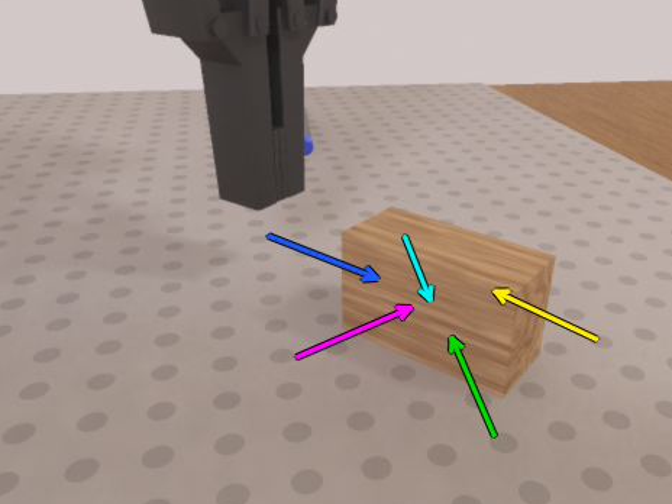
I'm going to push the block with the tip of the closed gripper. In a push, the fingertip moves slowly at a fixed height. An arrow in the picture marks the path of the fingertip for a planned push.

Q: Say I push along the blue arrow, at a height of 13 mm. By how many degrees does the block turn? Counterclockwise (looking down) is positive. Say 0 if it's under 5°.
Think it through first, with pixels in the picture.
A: The push goes from (269, 236) to (376, 278).
In the picture, it goes mostly right.
The center of mass is at (442, 294). Projected to the push's height, it's at (441, 304).
The push's line passes through the center of mass.
Pushing right, through the center of mass, slides it with almost no turn.
Answer: 0
